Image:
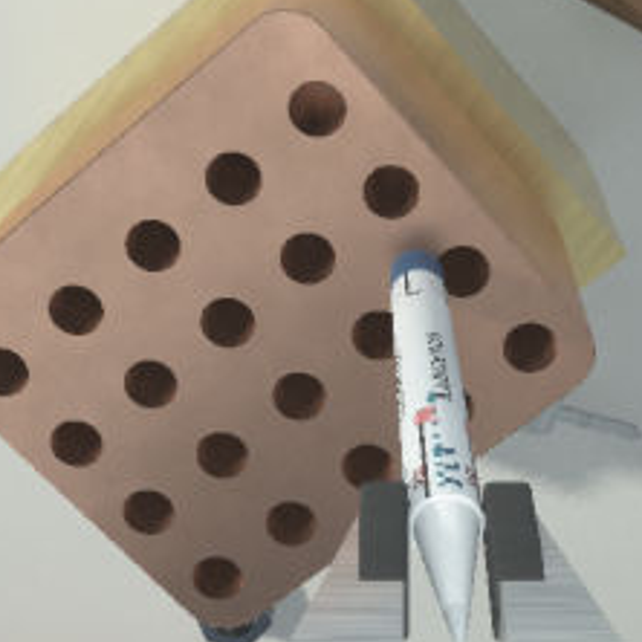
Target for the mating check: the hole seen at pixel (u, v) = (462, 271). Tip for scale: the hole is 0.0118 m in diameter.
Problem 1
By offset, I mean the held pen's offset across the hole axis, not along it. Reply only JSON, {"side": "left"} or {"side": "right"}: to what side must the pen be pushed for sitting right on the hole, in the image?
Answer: {"side": "right"}
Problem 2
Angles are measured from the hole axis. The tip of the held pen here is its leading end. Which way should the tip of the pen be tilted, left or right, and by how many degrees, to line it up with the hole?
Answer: Right, 3 degrees
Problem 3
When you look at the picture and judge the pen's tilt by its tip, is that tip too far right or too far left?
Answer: The tip is too far left.
